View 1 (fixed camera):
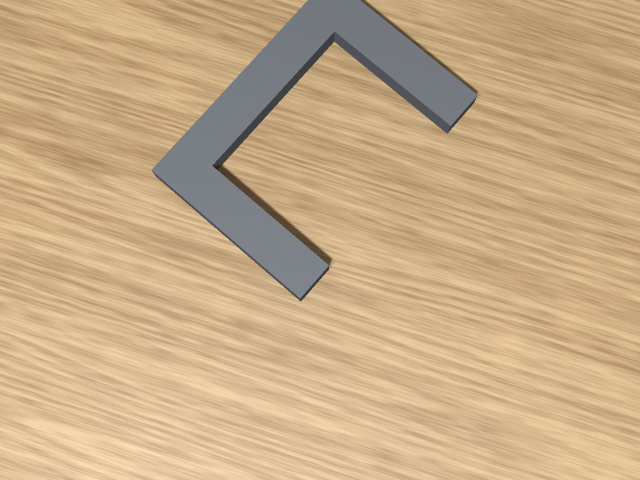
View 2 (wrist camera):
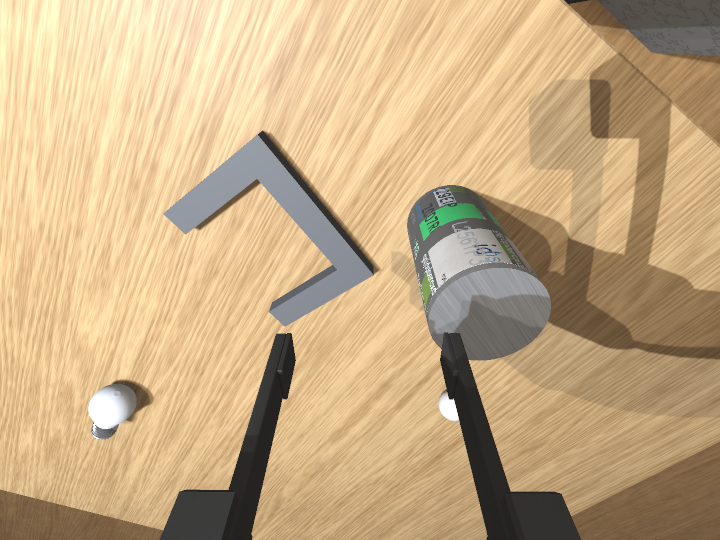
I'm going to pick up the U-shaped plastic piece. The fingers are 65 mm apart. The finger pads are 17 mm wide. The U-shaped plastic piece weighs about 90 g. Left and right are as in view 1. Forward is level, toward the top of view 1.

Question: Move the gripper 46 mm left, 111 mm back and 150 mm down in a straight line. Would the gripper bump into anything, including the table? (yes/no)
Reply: no
